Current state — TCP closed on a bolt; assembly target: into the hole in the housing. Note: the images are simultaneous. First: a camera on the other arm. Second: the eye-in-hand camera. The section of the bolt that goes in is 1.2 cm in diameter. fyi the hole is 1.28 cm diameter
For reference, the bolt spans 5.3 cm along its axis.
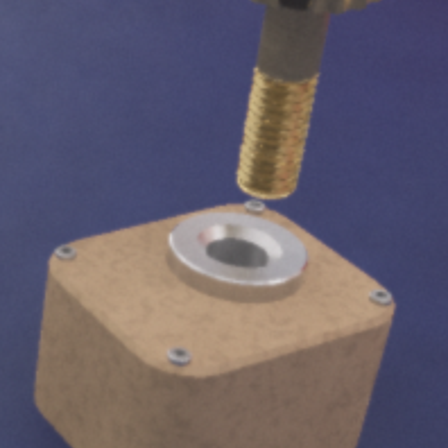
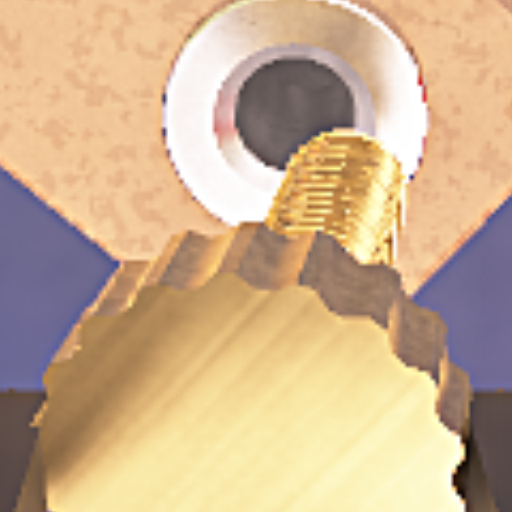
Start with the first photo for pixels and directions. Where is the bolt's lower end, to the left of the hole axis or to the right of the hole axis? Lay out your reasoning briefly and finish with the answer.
Tip at (265, 184), hole at (239, 245)
Gap along the axis ≈ 11.9 mm
Pushed straight in, it lands at (255, 234)
Its miss has a component of 13.8 px right
Scale that way ≈ 5.05 px/mm
Offset = 13.8 / 5.05 = 2.7 mm
Final answer: right
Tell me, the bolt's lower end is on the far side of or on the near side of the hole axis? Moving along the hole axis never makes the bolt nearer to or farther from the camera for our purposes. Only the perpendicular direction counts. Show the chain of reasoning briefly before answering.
The first photo: tip at (265, 184), hole at (239, 245)
The second photo: tip at (347, 185), hole at (294, 122)
Let g be the gap along the axis, d the offset away from the first photo's camera, and s the offset to the right in the first photo
s ≈ 2.7 mm
In the first photo it looks 13.1 mm out along the axis: 0.87 g + 0.5 d = 13.1
In the second photo it looks 6.1 mm across the axis (right is positive): 0.97 d + 0.25 s = 6.1
Solving: g = 11.8 mm, d = 5.6 mm
Final answer: far side
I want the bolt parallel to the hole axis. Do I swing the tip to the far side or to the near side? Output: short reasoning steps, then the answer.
Tip at (265, 184)
30 mm back along its center line: (290, 50)
If it were straight, that would be at (294, 44)
The difference has a component of 6.0 px to the near side
At about 1.99 px/mm, that's 6.0 / 1.99 = 3.0 mm
Its tail end leans asin(3.0 / 30) = 6° that way, so its tip points to the far side
Final answer: near side
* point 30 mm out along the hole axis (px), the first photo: (266, 111)
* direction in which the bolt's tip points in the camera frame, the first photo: [0.01, 0.79, 0.61]
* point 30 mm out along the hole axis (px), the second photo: (273, 238)
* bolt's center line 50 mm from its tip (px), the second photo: (251, 450)
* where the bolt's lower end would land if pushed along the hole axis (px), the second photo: (350, 143)
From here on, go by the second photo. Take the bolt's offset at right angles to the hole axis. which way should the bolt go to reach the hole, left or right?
left
